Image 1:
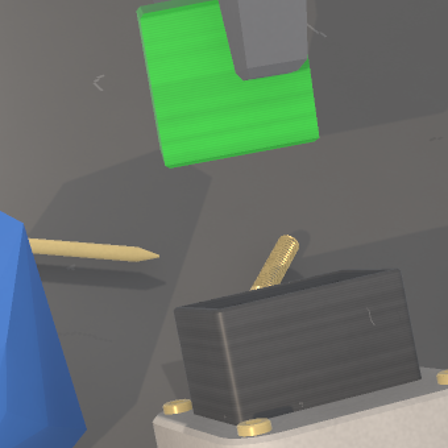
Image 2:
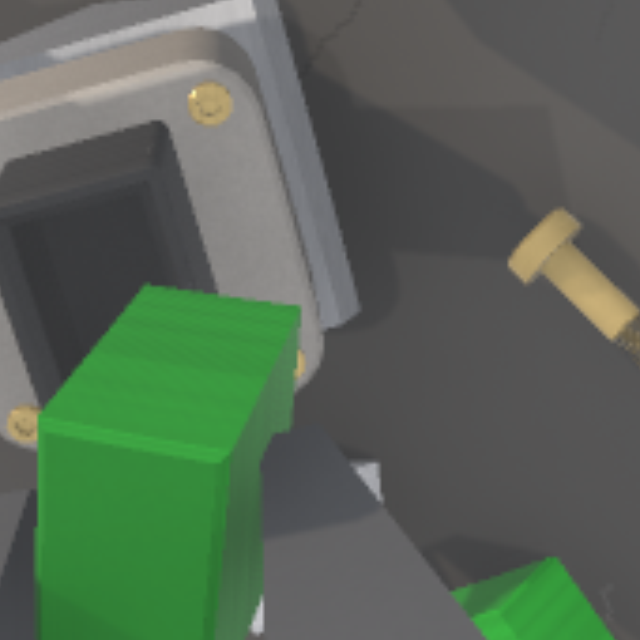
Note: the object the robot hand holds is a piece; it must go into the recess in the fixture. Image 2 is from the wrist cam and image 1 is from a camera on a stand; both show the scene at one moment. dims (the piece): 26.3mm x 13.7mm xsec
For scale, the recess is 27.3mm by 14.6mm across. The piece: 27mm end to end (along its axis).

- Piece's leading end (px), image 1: [237, 147]
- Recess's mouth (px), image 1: [284, 288]
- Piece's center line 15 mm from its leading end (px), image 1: [224, 63]
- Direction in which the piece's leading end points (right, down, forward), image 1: [0.19, 0.94, 0.29]
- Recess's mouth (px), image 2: [109, 329]
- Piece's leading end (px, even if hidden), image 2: [215, 426]
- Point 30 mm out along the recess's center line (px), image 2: [79, 468]
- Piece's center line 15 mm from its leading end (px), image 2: [168, 512]
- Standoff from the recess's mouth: 25 mm
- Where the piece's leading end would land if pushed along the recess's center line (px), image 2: [217, 316]
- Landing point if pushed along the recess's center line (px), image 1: [264, 286]

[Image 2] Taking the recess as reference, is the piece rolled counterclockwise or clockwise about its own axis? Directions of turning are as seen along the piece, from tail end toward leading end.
Clockwise

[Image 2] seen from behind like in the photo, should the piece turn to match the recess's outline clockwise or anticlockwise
anticlockwise

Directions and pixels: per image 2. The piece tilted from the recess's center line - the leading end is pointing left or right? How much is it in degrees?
13.8° right

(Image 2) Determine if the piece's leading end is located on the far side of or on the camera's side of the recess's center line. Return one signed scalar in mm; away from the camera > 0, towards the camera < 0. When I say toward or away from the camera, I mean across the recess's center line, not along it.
-3

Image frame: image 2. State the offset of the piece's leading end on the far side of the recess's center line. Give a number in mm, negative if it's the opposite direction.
-3

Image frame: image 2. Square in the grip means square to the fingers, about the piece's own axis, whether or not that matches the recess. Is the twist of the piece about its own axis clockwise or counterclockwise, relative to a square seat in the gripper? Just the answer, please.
Clockwise

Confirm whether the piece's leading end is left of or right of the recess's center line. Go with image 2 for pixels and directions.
Right

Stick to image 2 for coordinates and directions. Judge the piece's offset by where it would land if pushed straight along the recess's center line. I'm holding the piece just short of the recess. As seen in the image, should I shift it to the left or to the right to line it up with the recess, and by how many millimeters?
To the left, 11 mm

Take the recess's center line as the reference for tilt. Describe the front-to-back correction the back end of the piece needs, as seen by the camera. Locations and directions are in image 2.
Leaning toward the camera

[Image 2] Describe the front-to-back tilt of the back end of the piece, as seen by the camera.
Leaning away from the camera

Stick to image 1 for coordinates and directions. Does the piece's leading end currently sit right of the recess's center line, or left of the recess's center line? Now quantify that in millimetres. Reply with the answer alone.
3 mm left

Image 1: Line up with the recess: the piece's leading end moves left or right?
Right

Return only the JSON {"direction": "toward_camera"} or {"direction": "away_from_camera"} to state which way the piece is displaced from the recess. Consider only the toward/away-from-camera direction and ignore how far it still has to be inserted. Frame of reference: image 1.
{"direction": "away_from_camera"}

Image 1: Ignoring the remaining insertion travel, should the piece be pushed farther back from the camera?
No.
